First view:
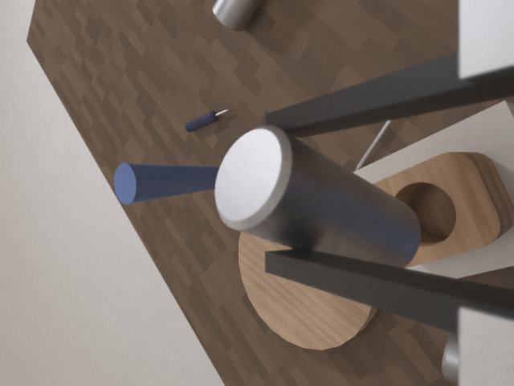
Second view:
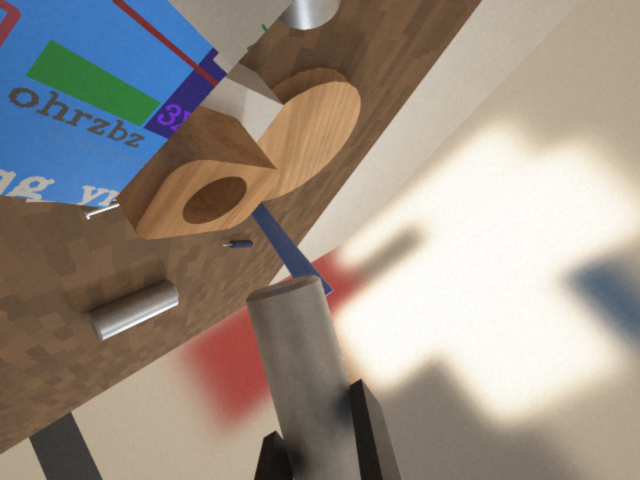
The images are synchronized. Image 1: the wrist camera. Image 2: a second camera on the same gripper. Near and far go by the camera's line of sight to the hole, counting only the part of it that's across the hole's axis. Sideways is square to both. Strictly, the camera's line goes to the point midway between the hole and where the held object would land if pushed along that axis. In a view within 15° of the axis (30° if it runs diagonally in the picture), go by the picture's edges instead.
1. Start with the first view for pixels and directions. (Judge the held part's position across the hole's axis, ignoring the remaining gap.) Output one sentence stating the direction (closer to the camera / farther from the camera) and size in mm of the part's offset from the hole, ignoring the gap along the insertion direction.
The part is 1.3 mm closer to the camera.
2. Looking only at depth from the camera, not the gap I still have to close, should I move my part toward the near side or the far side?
Toward the far side.
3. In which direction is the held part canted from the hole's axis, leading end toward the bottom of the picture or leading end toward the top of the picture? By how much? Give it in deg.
Down, 23.5°
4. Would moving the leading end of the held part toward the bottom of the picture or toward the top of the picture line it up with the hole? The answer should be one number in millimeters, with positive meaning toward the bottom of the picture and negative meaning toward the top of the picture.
-4.1
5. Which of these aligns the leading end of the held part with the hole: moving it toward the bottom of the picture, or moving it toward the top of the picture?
Up
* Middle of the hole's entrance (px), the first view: [421, 214]
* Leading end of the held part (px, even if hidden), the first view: [385, 237]
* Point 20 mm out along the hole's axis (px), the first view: [405, 219]
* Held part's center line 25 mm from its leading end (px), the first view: [348, 221]
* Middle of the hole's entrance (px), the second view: [216, 201]
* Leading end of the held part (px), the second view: [282, 284]
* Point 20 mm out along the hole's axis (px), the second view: [240, 235]
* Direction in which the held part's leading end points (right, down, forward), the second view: [-0.28, -0.96, 0.04]
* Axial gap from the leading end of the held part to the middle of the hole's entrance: 48.6 mm
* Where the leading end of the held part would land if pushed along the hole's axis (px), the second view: [219, 195]
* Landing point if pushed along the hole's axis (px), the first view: [427, 221]
